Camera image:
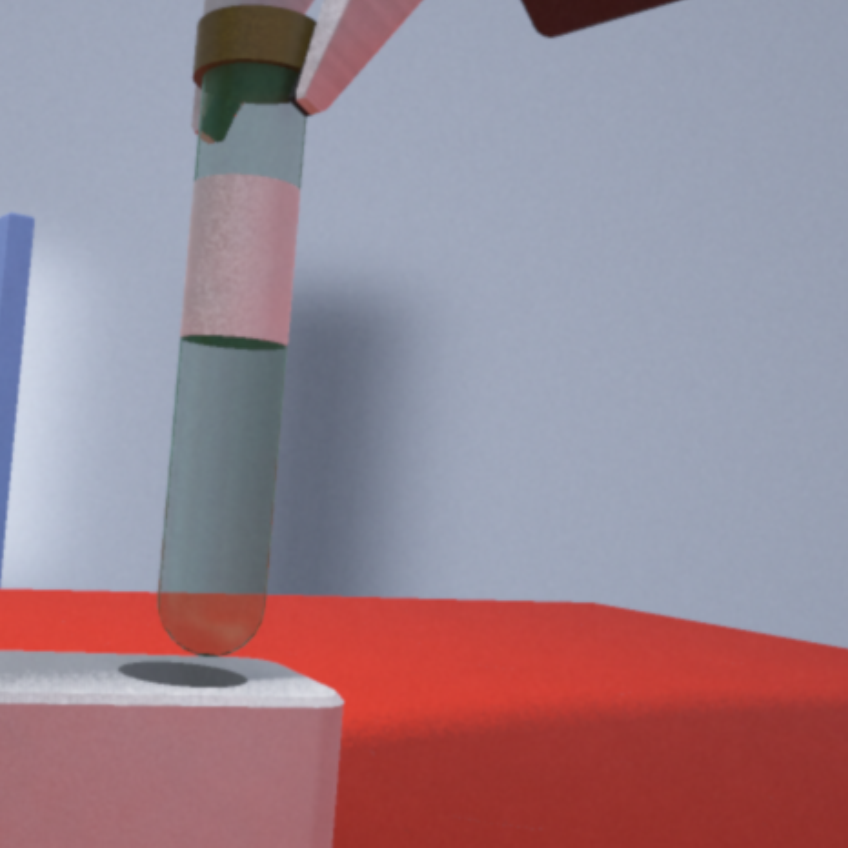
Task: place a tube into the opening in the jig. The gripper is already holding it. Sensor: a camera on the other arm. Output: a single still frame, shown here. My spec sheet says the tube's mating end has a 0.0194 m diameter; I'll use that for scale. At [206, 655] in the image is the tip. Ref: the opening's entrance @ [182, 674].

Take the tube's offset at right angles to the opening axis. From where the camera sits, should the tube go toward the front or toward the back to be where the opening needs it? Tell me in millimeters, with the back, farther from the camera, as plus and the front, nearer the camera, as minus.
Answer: -6 mm
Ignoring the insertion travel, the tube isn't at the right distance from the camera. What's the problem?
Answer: It's too far from the camera.
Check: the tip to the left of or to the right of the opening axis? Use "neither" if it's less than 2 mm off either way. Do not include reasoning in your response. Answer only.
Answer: Right
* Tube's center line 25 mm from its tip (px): [218, 515]
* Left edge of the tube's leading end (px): [196, 654]
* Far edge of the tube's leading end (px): [206, 653]
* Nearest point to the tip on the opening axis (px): [184, 658]
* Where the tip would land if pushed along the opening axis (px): [205, 670]
